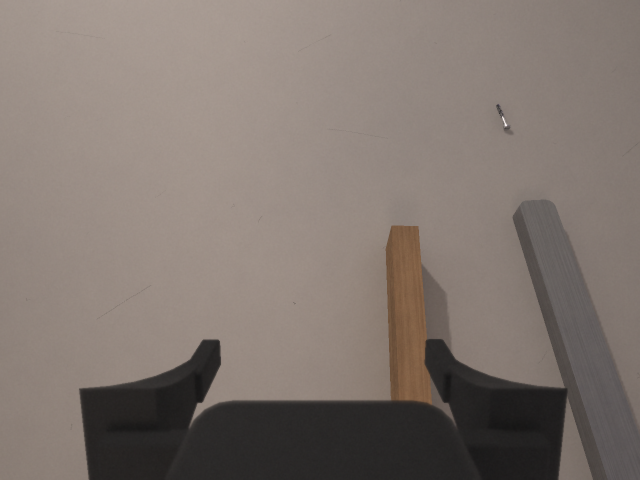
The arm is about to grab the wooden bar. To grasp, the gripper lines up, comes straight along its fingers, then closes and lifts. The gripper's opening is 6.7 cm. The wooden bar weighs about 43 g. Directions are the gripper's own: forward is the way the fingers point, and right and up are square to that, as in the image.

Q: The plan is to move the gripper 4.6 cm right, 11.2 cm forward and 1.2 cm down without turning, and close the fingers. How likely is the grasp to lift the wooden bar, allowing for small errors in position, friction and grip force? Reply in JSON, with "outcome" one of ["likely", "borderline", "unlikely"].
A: {"outcome": "borderline"}

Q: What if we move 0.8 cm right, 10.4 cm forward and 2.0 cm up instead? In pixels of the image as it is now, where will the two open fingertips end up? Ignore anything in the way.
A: (276, 236) and (399, 235)

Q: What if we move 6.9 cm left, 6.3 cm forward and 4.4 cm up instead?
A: (92, 201) and (242, 200)
